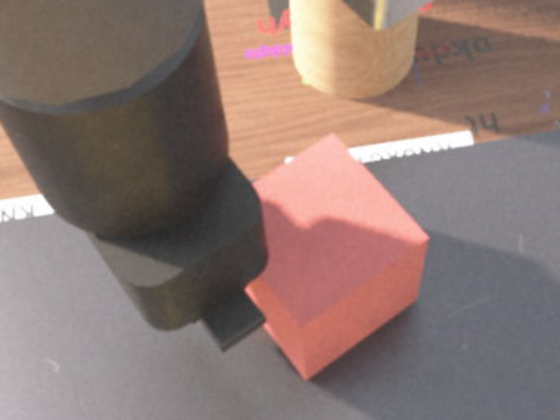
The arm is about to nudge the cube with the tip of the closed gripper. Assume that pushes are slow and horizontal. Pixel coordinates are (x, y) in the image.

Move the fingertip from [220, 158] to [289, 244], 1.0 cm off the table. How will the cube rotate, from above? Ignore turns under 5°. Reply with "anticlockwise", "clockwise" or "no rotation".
no rotation
